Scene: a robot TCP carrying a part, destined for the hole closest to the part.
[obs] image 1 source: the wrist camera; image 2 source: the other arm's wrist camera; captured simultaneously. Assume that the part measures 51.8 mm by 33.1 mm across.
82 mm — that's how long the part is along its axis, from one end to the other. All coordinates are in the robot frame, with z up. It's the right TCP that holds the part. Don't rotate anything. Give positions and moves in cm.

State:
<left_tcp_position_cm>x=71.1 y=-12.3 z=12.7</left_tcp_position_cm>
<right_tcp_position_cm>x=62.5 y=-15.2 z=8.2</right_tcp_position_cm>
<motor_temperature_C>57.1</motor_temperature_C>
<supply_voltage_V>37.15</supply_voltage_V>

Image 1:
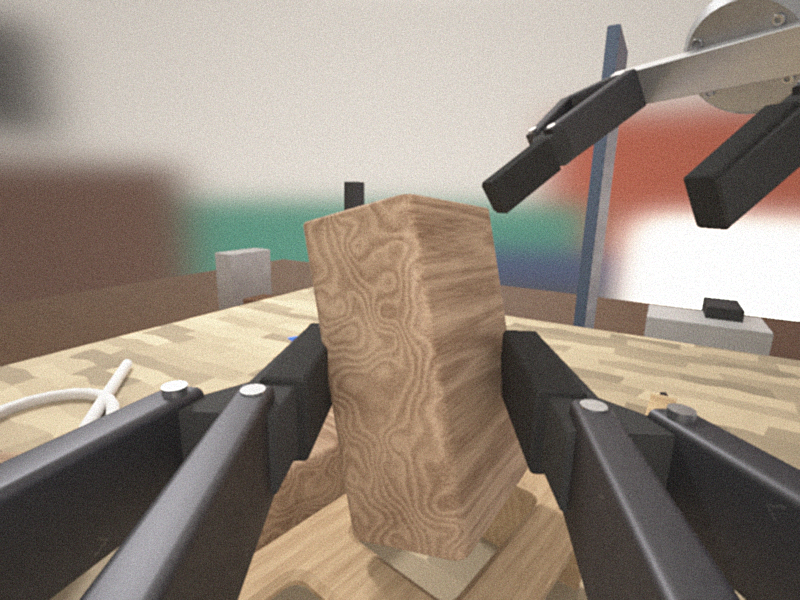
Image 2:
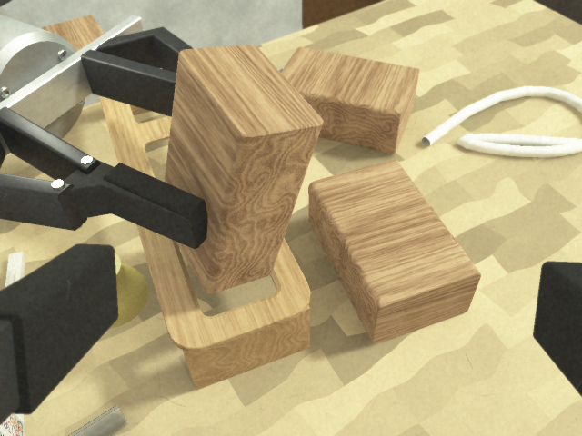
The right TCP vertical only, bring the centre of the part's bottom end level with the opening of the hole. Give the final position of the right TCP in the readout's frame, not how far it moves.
x=62.5 y=-15.2 z=7.4
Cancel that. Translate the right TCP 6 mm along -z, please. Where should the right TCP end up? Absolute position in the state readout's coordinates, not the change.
x=62.5 y=-15.2 z=7.6
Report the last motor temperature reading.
57.1 C
